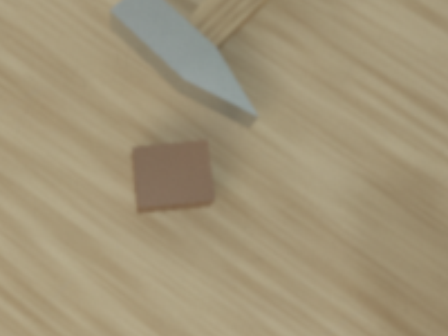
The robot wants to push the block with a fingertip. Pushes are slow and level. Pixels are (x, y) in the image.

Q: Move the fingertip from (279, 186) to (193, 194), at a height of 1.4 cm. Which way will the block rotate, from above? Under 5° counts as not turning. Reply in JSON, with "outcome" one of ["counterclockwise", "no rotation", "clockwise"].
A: {"outcome": "clockwise"}
